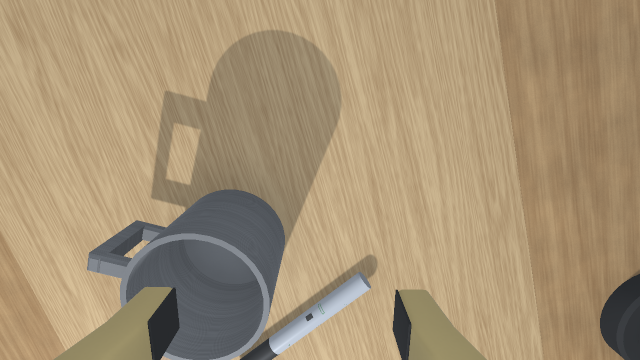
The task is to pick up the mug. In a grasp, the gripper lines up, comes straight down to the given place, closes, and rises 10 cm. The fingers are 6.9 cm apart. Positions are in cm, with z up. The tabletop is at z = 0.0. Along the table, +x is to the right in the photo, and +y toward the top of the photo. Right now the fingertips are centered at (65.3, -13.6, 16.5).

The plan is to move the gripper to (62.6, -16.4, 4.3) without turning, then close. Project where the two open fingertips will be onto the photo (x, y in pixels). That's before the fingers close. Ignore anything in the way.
(215, 236) and (315, 237)

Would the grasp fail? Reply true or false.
false
